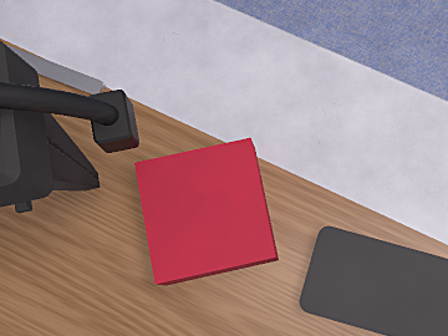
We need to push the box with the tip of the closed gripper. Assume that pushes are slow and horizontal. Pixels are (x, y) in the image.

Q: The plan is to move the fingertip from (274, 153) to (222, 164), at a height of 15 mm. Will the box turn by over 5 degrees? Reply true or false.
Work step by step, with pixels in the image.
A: In the image, it goes mostly left.
The center of mass is at (208, 212).
The push's line passes above the center of mass.
Pushing left, above the center of mass, turns it counterclockwise.
Answer: true
